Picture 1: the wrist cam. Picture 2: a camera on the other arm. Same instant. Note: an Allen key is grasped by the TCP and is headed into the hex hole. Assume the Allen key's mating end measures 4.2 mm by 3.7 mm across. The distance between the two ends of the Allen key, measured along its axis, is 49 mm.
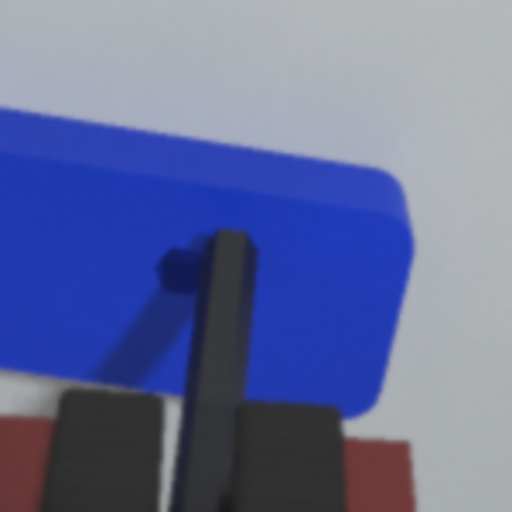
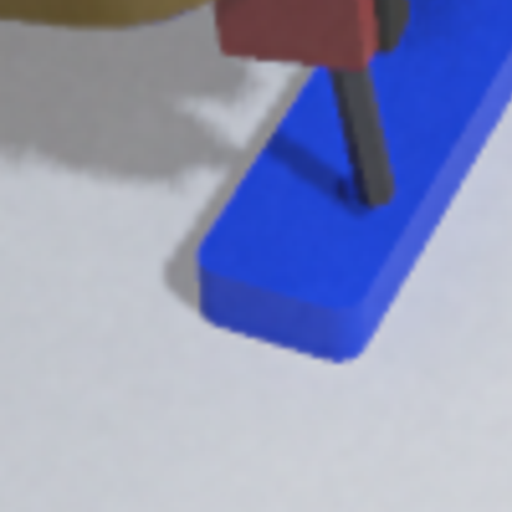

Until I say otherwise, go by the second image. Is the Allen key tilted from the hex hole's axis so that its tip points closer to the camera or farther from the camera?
Closer

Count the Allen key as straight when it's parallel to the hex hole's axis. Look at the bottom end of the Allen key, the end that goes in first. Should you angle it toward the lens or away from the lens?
away

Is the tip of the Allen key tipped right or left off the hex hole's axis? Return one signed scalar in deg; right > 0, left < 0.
10

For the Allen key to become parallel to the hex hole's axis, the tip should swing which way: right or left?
Left

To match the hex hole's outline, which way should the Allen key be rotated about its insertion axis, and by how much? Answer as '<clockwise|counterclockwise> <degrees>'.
clockwise 6

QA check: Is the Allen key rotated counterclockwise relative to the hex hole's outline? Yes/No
Yes

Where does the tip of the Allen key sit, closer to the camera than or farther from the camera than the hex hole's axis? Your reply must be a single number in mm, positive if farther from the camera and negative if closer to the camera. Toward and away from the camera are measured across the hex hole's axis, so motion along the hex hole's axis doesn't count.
-4.6

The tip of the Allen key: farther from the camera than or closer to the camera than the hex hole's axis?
Closer
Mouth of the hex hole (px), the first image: (181, 271)
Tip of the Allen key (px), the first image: (231, 246)
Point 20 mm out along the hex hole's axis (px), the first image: (171, 417)
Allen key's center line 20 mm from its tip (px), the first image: (209, 441)
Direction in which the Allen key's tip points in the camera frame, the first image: [0.07, -0.54, 0.84]
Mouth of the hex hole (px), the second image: (350, 188)
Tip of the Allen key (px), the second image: (377, 198)
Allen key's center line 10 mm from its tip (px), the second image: (360, 121)
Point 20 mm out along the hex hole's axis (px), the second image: (350, 42)
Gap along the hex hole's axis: 2.9 mm
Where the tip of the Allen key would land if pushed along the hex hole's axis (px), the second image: (377, 218)
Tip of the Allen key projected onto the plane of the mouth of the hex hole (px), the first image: (231, 228)

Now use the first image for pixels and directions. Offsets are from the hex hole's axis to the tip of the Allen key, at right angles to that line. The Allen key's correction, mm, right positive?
-3.7 mm

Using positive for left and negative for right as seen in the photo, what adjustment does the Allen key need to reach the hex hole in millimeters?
+3.7 mm

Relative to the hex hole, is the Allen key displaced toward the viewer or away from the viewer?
Toward the viewer

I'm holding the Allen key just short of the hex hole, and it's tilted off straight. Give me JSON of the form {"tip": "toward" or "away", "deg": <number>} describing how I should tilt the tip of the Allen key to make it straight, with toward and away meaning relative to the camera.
{"tip": "away", "deg": 12}

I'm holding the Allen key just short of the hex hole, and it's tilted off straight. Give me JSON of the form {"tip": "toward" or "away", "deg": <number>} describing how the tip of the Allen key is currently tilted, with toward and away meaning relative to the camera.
{"tip": "toward", "deg": 12}
